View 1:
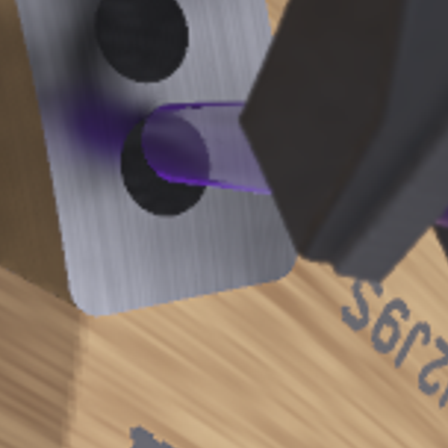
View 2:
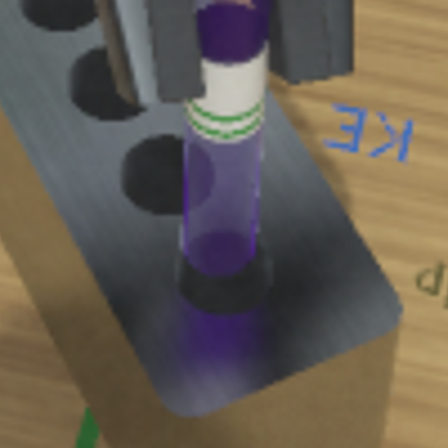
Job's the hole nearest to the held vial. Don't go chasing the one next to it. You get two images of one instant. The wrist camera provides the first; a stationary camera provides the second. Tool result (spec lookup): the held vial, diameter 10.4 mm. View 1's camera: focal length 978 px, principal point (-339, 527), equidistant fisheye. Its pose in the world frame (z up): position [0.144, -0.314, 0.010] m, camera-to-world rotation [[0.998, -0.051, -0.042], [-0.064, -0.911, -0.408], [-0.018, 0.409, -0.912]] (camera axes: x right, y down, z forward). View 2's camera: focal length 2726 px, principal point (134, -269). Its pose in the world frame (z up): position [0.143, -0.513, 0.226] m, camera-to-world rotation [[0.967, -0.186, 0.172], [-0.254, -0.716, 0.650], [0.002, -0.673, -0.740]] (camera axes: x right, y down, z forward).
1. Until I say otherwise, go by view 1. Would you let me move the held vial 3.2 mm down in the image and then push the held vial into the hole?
Not yet. Tilt the held vial's back end 2.4 deg down in the image, pivoting on its tip. Then make that move, and guide it straight in.
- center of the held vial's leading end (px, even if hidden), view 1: (172, 142)
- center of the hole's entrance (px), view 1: (166, 165)
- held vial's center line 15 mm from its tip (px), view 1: (231, 145)
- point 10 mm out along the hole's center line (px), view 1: (202, 171)
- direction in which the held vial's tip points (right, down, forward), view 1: [0.01, -0.37, 0.93]
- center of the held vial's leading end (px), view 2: (218, 248)
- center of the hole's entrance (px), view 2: (223, 272)
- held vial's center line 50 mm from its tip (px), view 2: (228, 27)
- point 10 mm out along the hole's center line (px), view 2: (225, 234)
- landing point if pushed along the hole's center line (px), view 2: (218, 253)
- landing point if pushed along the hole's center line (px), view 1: (167, 141)

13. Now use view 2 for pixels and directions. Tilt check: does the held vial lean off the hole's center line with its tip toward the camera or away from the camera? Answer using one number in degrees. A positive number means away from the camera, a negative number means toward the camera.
-2.4
